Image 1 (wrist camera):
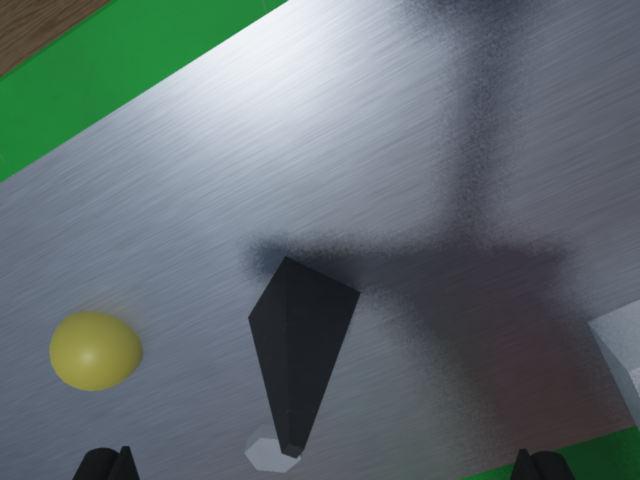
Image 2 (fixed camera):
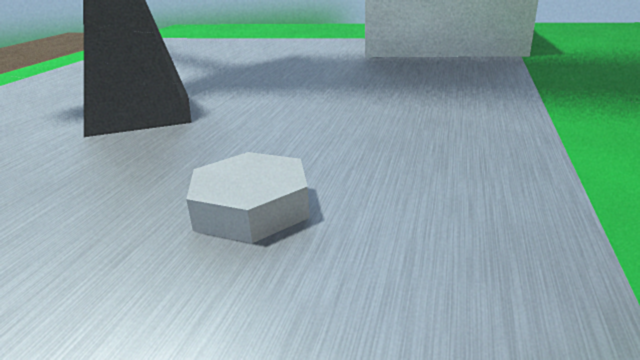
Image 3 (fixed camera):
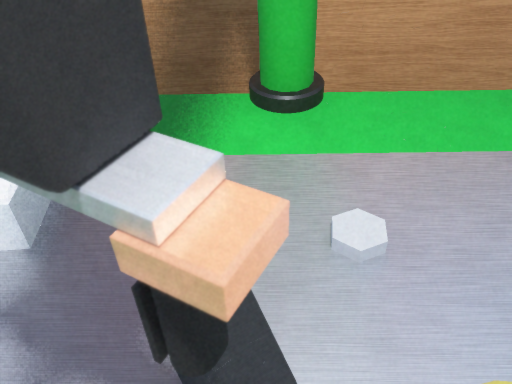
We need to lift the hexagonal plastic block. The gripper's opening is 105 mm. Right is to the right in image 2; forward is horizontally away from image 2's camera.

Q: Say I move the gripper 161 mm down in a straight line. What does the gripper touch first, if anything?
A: Nothing
